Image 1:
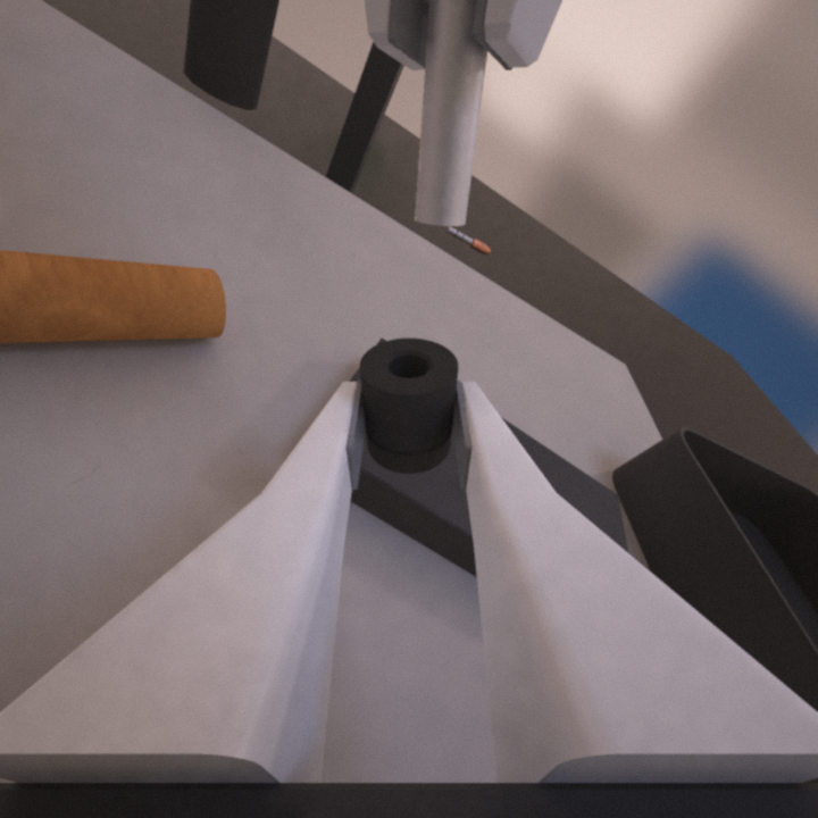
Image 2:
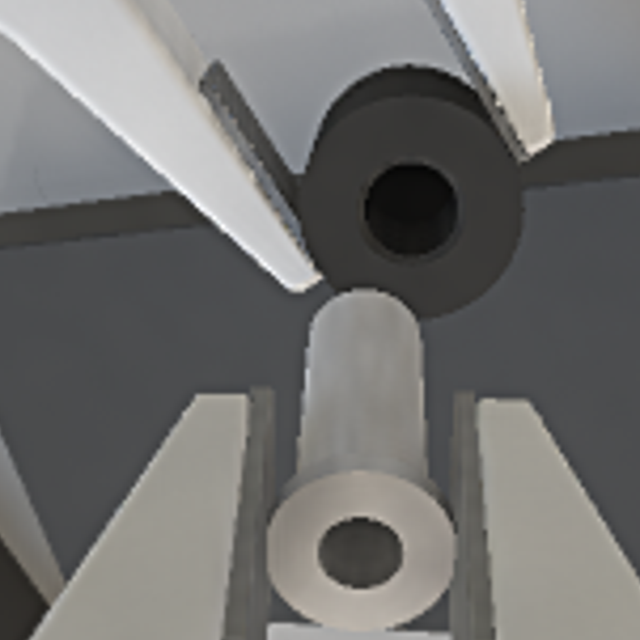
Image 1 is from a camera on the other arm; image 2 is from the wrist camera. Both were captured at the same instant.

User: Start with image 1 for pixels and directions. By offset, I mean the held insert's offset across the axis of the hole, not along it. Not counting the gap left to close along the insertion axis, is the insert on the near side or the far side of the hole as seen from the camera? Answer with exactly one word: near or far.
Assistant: far
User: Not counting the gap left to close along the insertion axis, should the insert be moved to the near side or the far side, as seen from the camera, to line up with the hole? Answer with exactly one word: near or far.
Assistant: near
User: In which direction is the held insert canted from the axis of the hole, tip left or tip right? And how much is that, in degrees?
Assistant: Left, 4 degrees
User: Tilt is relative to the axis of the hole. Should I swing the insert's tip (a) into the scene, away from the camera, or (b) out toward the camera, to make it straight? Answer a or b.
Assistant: a
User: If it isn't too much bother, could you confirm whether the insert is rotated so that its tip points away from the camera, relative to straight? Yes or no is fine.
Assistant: No
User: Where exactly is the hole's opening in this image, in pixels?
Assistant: (408, 363)
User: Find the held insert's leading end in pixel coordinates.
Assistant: (439, 221)
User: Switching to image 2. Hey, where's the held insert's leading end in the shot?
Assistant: (364, 340)
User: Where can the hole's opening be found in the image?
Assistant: (411, 211)
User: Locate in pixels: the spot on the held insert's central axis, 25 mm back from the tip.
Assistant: (361, 523)
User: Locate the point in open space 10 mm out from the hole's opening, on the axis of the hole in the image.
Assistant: (412, 236)
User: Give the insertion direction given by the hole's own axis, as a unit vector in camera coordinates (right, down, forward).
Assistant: [-0.01, -0.38, 0.92]
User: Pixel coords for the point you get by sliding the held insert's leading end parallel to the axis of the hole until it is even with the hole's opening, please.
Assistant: (372, 253)
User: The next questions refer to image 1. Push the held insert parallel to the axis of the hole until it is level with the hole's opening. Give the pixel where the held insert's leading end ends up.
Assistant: (433, 359)
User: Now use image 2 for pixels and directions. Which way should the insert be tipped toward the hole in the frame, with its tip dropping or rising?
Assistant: dropping
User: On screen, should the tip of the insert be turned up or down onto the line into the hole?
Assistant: down
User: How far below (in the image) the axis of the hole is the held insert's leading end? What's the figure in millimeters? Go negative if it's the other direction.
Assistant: 3.9
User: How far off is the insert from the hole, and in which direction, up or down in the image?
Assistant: 3.9 mm down
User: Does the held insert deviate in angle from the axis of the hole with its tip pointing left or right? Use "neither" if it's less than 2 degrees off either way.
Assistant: neither
